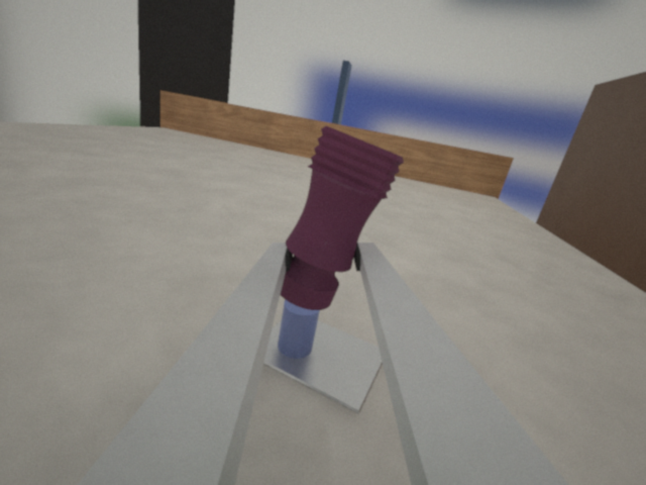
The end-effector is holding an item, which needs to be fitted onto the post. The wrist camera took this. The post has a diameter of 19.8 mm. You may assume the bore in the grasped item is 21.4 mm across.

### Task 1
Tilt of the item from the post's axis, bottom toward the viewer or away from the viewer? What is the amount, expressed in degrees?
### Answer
0.8 degrees toward
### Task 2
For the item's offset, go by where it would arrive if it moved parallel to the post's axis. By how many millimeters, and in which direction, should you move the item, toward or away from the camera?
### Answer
14.9 mm away from the camera
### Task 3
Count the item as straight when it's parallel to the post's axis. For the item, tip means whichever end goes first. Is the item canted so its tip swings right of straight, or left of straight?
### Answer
Left
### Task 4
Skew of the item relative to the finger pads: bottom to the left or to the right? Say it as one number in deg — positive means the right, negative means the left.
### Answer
-21.0
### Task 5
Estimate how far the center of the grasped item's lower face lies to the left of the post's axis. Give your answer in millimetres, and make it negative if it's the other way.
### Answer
0.7
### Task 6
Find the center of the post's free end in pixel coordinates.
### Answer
(302, 304)
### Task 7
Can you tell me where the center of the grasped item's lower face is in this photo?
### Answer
(303, 292)
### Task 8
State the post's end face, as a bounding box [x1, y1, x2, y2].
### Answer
[284, 295, 320, 315]
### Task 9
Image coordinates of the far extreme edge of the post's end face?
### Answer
(303, 295)
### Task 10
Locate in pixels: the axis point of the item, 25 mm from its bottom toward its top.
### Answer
(321, 246)
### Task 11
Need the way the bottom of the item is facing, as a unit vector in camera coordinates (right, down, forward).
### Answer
[-0.36, 0.88, 0.32]
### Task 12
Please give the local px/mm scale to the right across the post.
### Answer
1.9
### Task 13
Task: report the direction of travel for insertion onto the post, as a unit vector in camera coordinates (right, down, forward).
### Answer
[-0.18, 0.92, 0.35]
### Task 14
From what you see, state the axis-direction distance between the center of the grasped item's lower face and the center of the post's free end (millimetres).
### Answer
16.1
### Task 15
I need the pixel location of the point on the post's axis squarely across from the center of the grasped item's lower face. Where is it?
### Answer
(307, 278)
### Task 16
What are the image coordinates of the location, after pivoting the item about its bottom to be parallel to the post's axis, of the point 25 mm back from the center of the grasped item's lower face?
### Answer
(311, 243)
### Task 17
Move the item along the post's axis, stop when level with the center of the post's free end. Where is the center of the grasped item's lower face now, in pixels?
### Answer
(298, 320)
